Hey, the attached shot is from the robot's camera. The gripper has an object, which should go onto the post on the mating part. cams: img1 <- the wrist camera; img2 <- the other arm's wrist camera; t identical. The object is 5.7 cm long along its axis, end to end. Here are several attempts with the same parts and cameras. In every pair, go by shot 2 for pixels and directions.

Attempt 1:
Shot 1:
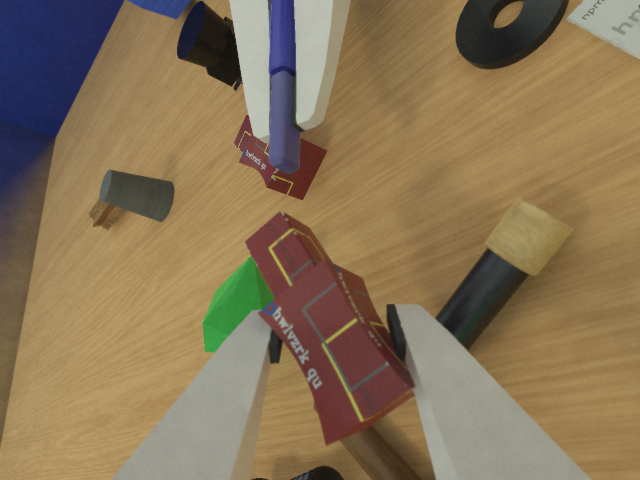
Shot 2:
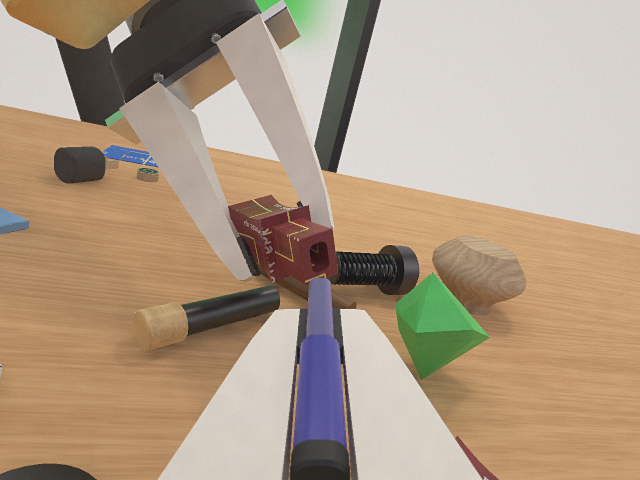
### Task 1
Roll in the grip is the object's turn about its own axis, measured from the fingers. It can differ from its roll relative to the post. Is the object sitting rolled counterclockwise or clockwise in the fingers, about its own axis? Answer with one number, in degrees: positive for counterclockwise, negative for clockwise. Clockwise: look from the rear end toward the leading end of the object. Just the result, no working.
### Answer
26
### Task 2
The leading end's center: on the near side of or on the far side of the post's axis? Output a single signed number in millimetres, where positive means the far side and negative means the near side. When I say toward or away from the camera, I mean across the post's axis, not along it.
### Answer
-2.2
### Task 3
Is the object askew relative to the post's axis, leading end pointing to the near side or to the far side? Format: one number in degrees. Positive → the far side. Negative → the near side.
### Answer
-5
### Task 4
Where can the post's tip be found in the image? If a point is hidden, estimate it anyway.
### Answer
(319, 290)

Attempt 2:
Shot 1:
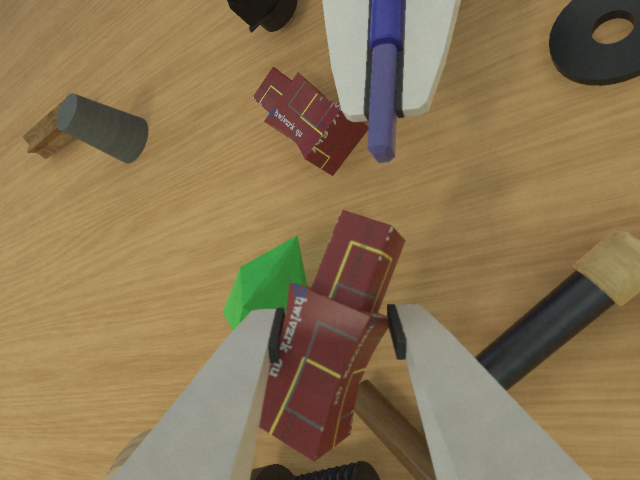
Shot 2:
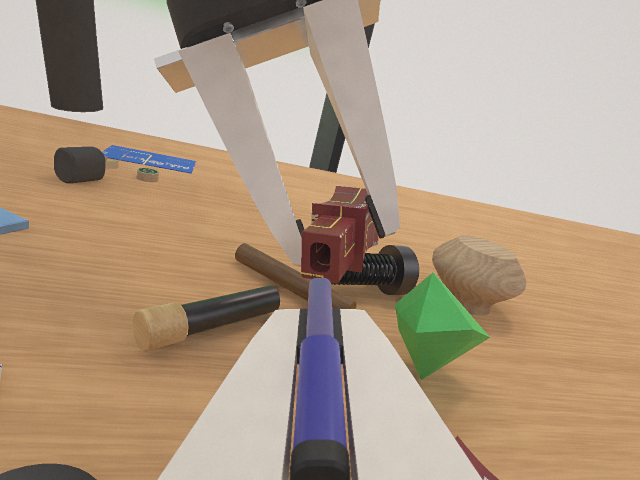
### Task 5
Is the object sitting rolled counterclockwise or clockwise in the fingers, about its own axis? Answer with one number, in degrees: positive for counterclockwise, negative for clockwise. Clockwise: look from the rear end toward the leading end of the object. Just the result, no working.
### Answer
21
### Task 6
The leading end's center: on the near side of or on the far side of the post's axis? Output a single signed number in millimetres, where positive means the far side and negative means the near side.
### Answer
-2.8
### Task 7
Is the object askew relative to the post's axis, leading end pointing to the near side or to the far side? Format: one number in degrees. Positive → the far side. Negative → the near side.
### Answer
0
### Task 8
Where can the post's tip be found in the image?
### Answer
(319, 290)

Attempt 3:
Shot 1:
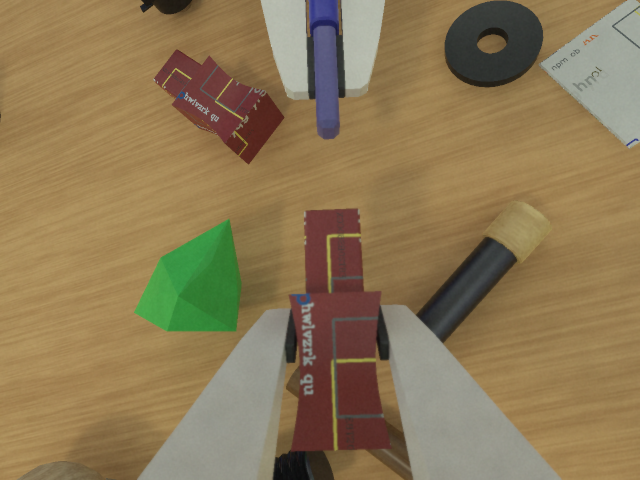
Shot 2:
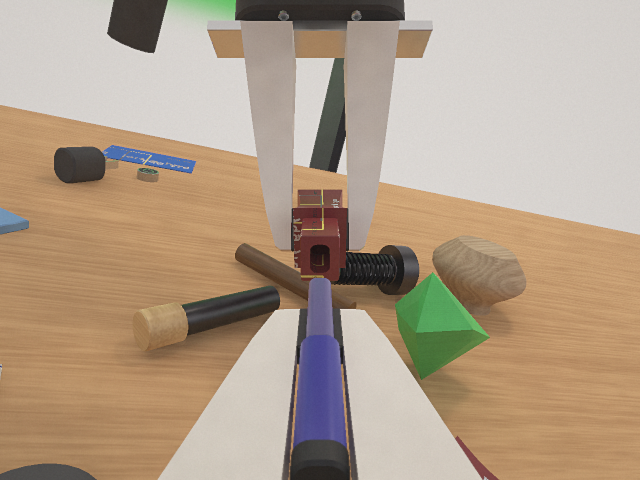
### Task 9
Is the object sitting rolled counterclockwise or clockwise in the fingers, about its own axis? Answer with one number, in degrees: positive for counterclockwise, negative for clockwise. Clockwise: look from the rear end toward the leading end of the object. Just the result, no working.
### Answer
0
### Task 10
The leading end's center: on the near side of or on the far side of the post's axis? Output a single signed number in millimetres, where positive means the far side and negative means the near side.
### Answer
0.0
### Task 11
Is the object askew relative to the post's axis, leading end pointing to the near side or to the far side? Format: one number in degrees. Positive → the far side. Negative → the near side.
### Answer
0
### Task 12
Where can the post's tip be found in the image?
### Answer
(319, 290)

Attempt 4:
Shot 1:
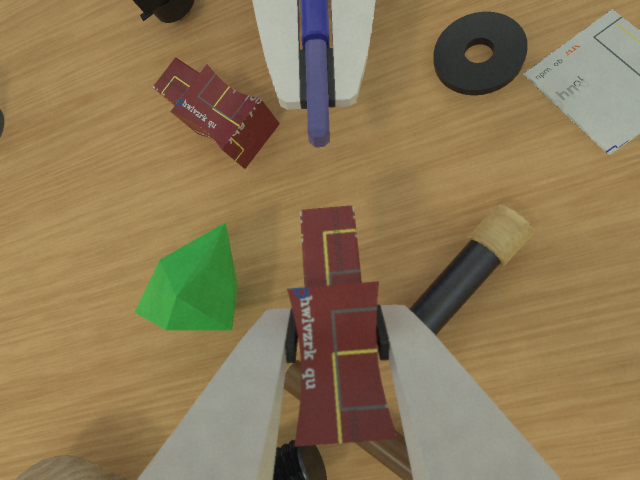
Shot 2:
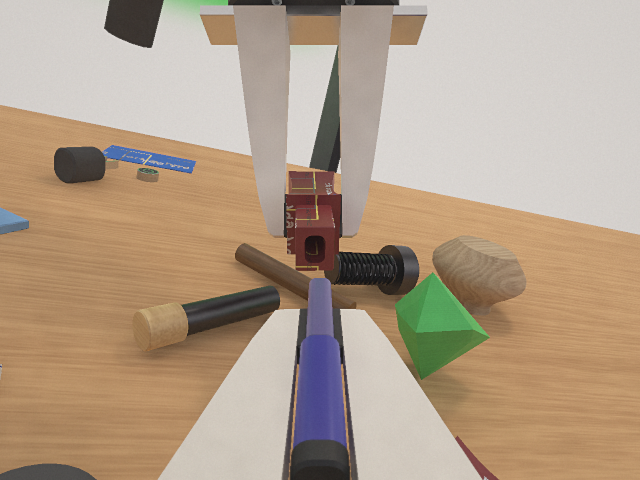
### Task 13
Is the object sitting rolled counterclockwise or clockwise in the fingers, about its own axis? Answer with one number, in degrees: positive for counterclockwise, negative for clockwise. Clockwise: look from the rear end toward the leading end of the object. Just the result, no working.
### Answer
1
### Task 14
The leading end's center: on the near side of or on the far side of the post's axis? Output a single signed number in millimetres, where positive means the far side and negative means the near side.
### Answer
-3.8
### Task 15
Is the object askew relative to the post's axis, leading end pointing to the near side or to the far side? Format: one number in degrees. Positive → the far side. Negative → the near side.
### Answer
5
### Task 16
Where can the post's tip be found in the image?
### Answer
(319, 290)

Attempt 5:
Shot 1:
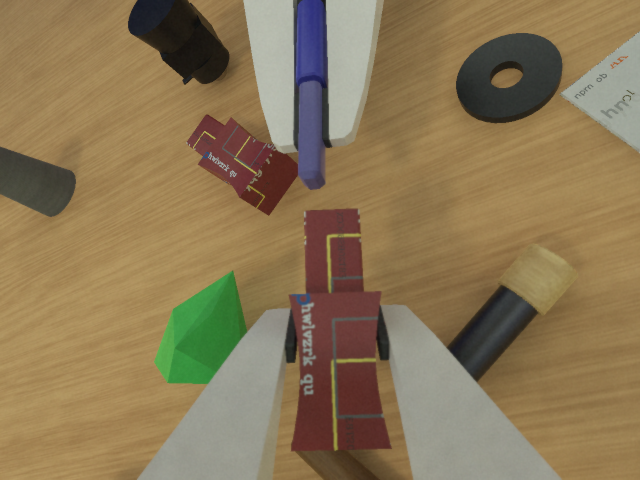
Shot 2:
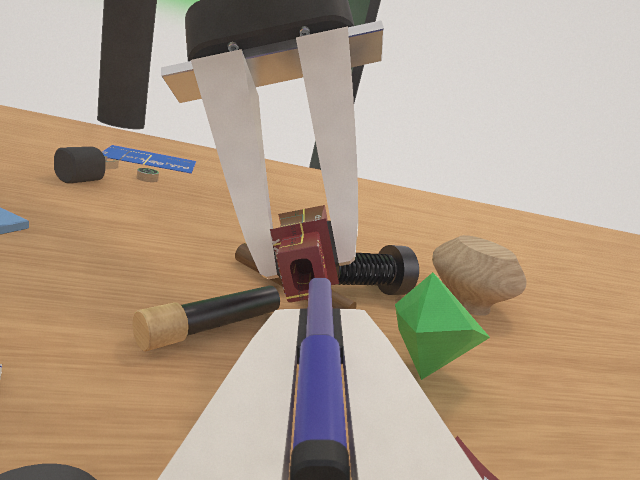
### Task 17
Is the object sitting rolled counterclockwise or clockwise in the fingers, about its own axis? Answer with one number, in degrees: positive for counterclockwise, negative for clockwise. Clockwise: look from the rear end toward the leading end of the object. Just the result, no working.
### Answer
0
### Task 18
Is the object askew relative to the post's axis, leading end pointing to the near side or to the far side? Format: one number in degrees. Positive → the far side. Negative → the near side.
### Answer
-6
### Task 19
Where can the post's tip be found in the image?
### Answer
(319, 290)
